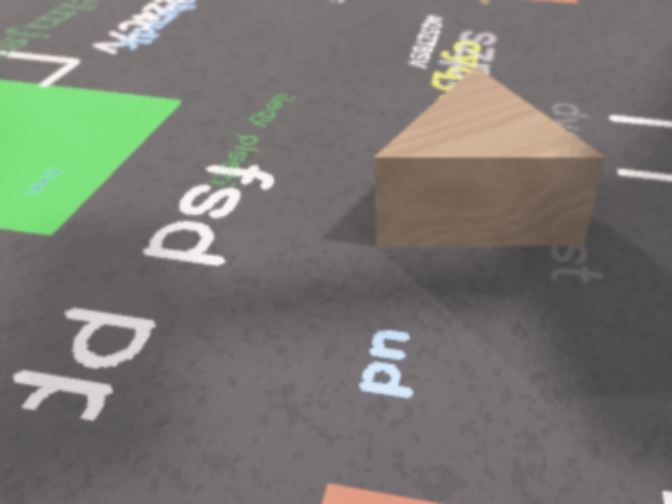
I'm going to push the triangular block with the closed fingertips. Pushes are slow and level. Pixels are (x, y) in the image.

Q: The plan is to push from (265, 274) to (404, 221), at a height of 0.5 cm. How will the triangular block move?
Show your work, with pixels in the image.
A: In the image, it goes mostly right.
The center of mass is at (480, 167). Projected to the push's height, it's at (477, 195).
The push's line passes through the center of mass.
Pushing right, through the center of mass, slides it with almost no turn.
Answer: It slides along with almost no turn.
